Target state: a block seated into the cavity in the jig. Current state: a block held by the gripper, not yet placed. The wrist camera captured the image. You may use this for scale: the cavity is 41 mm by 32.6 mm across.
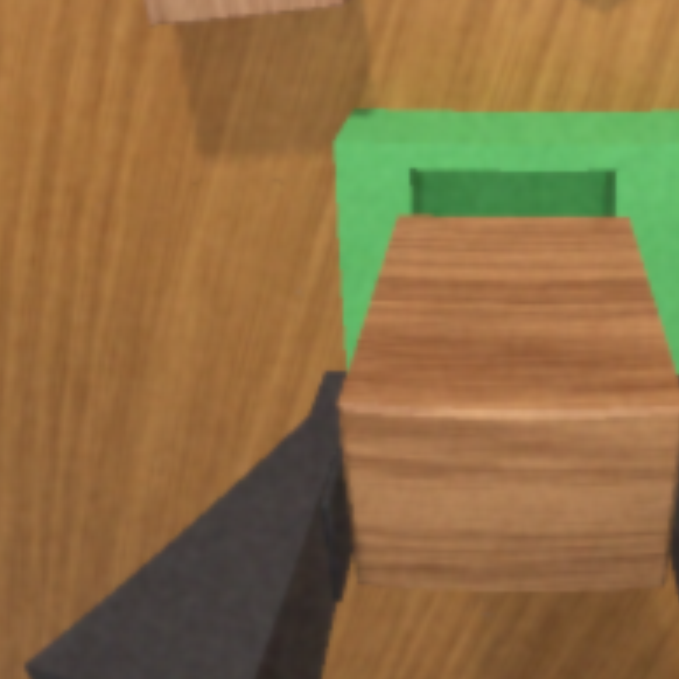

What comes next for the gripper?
It's lined up and straight, so push it straight in.
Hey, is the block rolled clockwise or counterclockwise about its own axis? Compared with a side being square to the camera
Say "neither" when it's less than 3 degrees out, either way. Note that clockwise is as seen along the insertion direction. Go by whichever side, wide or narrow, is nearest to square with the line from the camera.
neither
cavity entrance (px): (512, 244)
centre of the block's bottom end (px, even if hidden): (512, 294)
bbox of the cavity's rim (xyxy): [409, 168, 616, 311]
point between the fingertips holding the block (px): (512, 427)
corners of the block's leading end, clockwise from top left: (402, 217), (624, 219), (616, 362), (408, 360)
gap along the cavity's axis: 2.25 cm
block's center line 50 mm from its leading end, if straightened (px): (513, 464)
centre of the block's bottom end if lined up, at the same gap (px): (512, 295)
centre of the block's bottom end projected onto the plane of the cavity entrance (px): (512, 243)
